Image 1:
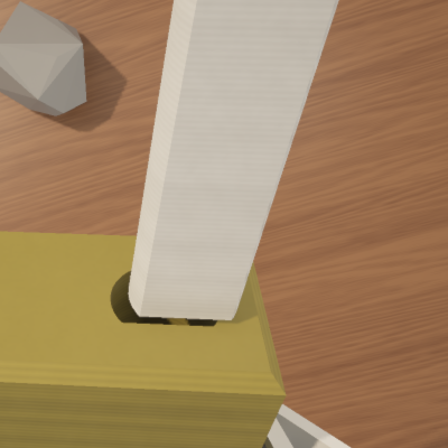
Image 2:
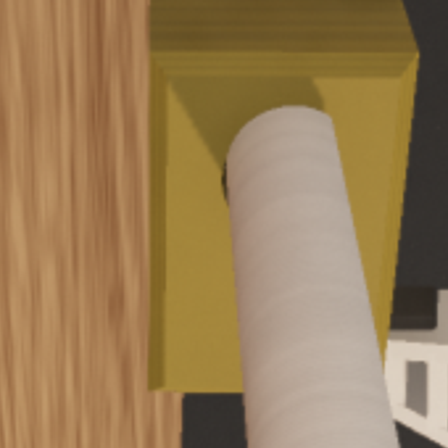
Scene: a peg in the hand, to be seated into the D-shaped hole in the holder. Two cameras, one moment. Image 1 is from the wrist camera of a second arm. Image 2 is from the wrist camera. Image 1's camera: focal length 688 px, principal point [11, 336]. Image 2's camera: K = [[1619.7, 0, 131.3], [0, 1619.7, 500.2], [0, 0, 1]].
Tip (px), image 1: [182, 296]
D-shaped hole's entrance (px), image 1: [164, 301]
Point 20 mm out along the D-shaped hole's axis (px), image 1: [198, 147]
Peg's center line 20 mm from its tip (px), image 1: [220, 138]
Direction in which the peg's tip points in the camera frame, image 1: [0.01, 0.67, 0.74]
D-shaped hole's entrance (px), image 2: [287, 179]
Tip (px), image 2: [290, 167]
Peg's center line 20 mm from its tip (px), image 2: [306, 273]
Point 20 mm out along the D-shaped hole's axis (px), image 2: [302, 285]
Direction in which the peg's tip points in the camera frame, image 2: [0.01, -0.61, 0.79]
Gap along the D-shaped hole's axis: 1.1 mm
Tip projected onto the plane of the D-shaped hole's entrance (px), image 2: [289, 161]
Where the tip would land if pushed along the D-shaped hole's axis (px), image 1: [180, 303]
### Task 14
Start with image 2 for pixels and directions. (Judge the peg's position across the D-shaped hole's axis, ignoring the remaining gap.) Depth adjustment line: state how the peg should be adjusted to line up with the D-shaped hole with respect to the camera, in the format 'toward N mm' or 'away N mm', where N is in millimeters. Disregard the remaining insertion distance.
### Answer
away 1.7 mm
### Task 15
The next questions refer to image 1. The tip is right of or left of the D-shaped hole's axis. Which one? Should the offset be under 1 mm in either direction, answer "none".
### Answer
Right
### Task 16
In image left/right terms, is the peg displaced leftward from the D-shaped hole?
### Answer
No
